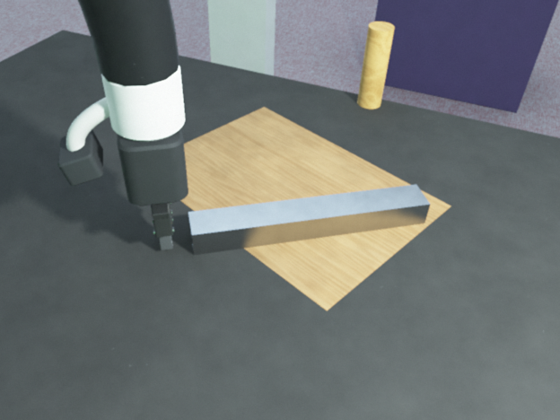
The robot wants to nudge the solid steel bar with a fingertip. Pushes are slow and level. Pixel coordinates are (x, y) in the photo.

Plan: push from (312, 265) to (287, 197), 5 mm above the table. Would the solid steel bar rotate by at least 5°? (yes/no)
yes
